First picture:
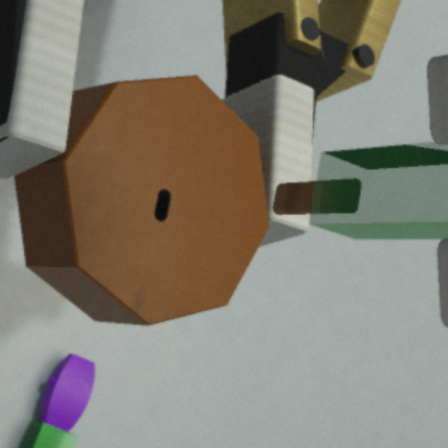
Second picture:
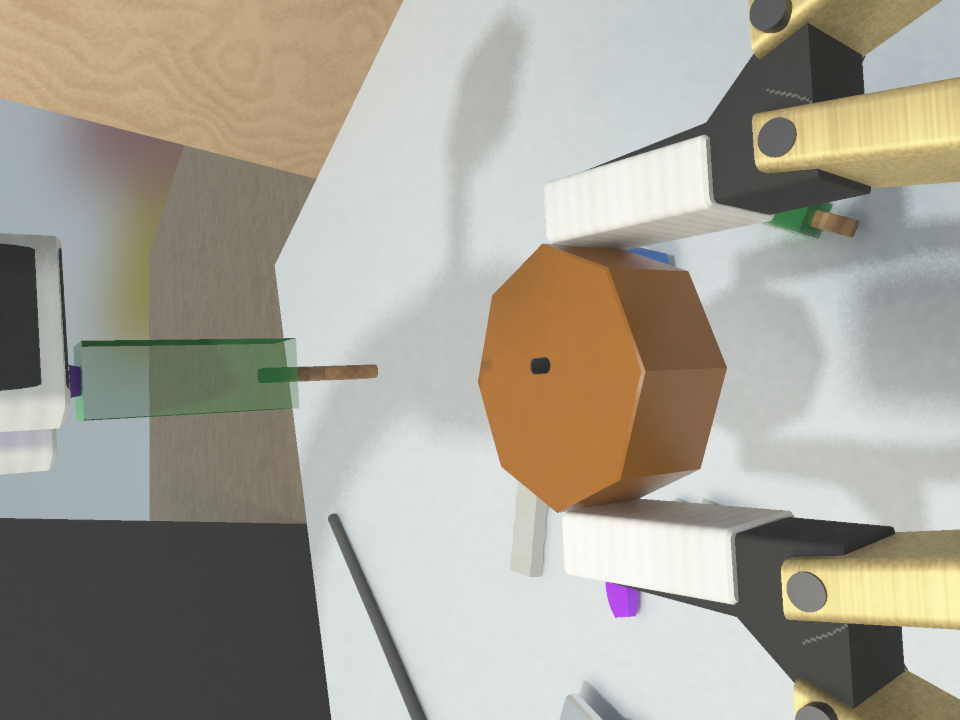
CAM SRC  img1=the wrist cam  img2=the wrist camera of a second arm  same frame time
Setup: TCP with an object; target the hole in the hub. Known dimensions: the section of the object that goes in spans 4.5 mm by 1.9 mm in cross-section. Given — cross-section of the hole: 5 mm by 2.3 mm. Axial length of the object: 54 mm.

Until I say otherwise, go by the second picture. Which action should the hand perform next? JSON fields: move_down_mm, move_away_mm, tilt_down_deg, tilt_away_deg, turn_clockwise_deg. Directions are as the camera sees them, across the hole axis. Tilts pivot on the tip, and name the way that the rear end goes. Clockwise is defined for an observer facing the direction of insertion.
{"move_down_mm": 0.0, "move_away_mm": -0.1, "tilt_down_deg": 0, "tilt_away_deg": 0, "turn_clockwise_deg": 0}
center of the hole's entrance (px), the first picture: [162, 205]
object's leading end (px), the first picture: [279, 199]
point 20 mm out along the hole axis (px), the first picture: [241, 200]
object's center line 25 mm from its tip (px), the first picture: [411, 193]
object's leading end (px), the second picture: [371, 371]
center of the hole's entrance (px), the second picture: [539, 365]
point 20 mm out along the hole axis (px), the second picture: [426, 369]
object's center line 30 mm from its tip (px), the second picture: [137, 380]
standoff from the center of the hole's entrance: 28.5 mm
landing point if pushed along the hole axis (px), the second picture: [539, 365]
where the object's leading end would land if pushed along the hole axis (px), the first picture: [162, 205]
